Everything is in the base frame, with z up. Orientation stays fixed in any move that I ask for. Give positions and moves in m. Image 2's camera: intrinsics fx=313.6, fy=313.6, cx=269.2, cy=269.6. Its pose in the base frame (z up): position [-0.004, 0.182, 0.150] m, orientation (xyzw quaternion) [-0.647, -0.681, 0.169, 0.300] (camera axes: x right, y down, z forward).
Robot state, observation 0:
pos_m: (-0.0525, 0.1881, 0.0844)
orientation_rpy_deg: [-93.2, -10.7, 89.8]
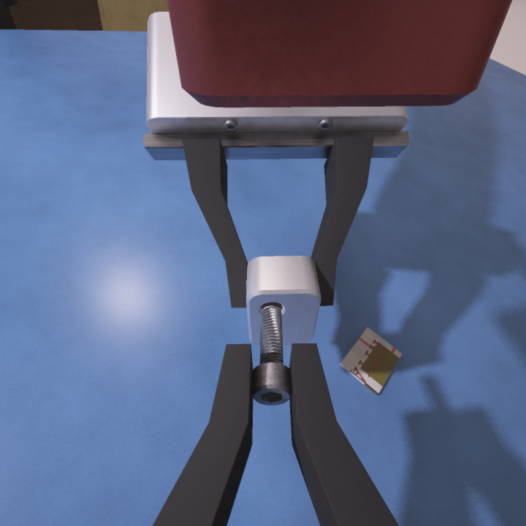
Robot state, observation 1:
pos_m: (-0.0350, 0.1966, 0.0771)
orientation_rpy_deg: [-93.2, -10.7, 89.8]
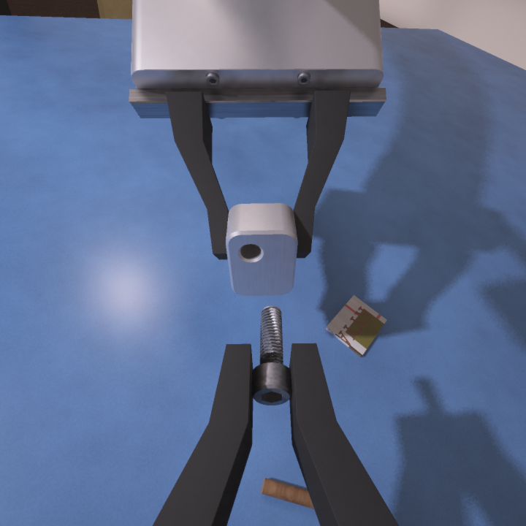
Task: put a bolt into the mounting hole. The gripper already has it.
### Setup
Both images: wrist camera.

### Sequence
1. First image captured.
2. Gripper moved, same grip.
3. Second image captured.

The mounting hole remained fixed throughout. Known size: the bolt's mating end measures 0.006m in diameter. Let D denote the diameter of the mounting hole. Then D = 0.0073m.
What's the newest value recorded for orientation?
[-93.2, -10.7, 89.8]

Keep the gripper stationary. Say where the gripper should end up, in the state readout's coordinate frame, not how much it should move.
(-0.0350, 0.1966, 0.0771)

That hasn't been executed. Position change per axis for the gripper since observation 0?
(0.0175, 0.0085, -0.0073)

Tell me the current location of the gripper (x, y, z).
(-0.0350, 0.1966, 0.0771)
